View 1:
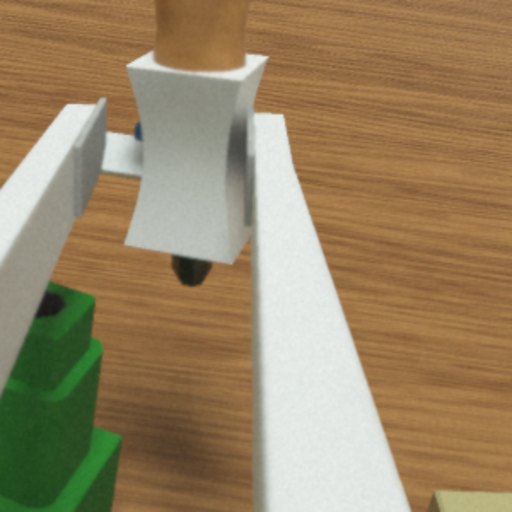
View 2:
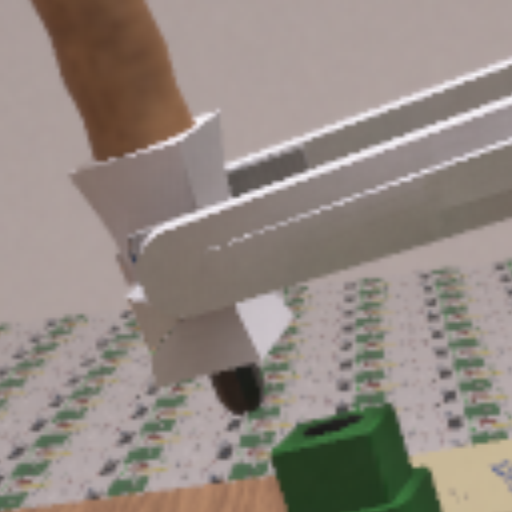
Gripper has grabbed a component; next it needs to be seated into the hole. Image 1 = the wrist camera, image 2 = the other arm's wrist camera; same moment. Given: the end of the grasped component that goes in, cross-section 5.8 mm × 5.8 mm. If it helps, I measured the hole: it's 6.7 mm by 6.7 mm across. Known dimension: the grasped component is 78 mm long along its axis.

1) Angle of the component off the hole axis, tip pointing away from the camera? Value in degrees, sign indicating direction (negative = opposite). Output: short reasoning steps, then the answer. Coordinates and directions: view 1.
If it were straight, the component would be seen about 59° from end-on
It's seen about 62° from end-on
Its back end leans 62 - 59 = 3° away from the camera, so its tip points towards the camera
Answer: -3
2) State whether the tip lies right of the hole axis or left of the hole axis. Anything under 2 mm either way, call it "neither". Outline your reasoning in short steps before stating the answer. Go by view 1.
Tip at [191, 280], hole at [39, 303]
Gap along the axis ≈ 1.0 mm
Pushed straight in, it lands at [190, 286]
Its miss has a component of 147.2 px right
Scale that way ≈ 6.75 px/mm
Offset = 147.2 / 6.75 = 21.8 mm
Answer: right
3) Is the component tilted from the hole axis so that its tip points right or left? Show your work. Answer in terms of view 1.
Tip at [191, 280]
30 mm back along its center line: [198, 94]
If it were straight, that would be at [221, 99]
The difference has a component of 23.2 px left
At about 6.96 px/mm, that's 23.2 / 6.96 = 3.3 mm
Its back end leans asin(3.3 / 30) = 6° that way, so its tip points right
Answer: right
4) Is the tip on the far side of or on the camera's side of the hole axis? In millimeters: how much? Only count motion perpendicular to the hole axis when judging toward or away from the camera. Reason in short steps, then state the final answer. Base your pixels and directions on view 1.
View 1: tip at [191, 280], hole at [39, 303]
View 2: tip at [248, 408], hole at [331, 426]
Let g be the gap along the axis, d the offset away from view 1's camera, and s the offset to the right in view 1
s ≈ 21.8 mm
In view 1 it looks 4.7 mm out along the axis: 0.83 g + 0.55 d - 0.06 s = 4.7
In view 2 it looks -9.6 mm across the axis (right is positive): -1.0 d - 0.02 s = -9.6
Solving: g = 1.2 mm, d = 9.2 mm
Answer: 9.2 mm to the far side
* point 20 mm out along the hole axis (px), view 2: [280, 256]
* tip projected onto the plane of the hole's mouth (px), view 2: [250, 416]
